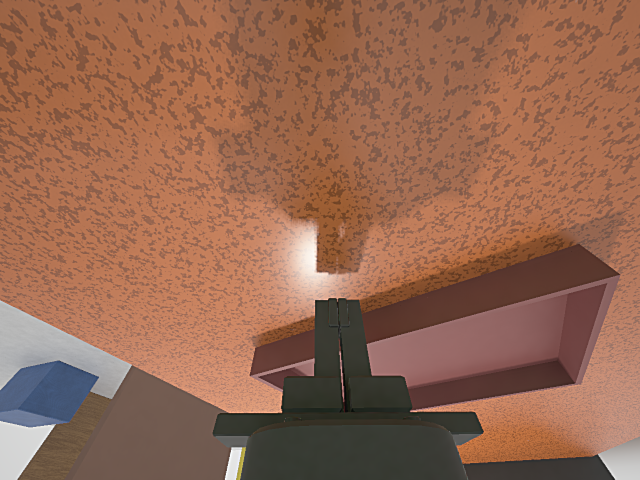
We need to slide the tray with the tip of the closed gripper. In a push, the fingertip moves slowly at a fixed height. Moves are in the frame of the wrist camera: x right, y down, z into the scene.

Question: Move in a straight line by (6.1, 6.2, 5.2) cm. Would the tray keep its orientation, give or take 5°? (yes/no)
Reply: yes

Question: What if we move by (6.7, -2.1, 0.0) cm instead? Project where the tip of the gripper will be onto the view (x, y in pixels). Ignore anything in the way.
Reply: (464, 264)
